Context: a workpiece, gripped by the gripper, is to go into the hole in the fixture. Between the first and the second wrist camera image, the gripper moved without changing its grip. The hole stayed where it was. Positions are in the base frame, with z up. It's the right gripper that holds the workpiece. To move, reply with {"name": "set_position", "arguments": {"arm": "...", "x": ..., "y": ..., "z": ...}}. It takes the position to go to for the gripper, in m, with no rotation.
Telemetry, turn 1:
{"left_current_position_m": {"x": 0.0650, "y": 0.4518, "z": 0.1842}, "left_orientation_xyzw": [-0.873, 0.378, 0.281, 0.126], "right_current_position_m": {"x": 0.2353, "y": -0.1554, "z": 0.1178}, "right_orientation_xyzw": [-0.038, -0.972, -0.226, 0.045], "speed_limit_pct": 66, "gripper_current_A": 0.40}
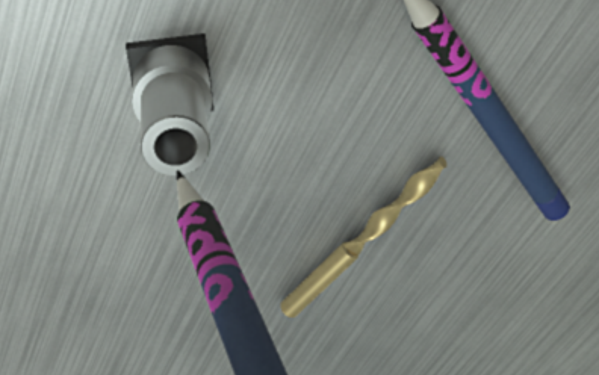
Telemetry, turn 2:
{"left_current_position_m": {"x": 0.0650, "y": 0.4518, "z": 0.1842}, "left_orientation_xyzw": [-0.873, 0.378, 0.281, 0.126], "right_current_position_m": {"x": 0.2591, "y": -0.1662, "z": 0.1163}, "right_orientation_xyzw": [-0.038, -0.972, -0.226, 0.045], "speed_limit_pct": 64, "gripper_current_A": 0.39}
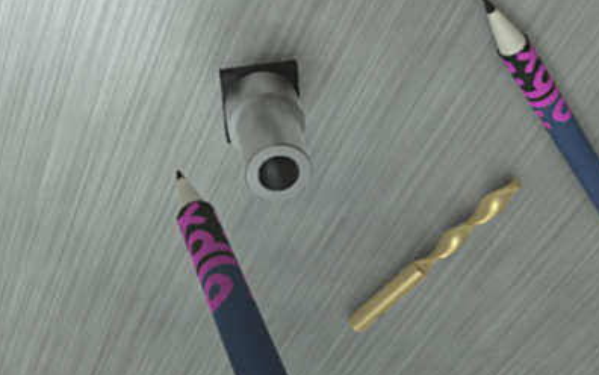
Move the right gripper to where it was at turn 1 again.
{"name": "set_position", "arguments": {"arm": "right", "x": 0.2353, "y": -0.1554, "z": 0.1178}}
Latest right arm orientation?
[-0.038, -0.972, -0.226, 0.045]
